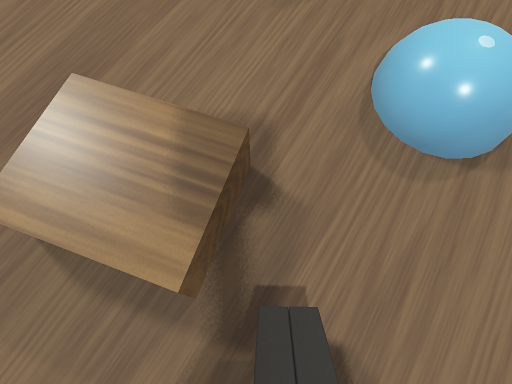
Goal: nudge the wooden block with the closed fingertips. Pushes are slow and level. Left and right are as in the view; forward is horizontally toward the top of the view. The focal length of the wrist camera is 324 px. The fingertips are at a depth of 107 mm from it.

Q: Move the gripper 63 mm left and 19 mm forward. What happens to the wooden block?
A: It slides, and turns clockwise by about 35° (seen from above).

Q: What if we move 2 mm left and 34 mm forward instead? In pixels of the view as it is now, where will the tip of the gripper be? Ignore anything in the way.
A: (277, 224)

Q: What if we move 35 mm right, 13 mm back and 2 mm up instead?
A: (401, 367)

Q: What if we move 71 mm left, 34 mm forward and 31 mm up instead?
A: (37, 191)

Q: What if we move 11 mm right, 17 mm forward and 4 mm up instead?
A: (319, 270)

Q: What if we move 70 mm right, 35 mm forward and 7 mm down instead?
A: (462, 225)

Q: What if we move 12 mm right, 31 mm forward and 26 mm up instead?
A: (333, 206)
